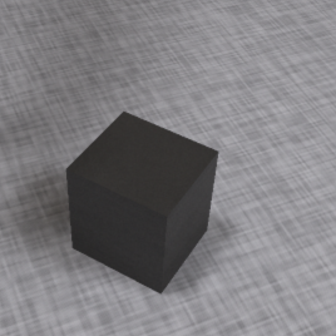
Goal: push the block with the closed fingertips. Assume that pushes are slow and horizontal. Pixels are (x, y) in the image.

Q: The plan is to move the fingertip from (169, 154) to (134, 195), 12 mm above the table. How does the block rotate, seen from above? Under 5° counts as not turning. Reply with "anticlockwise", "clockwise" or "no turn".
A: anticlockwise
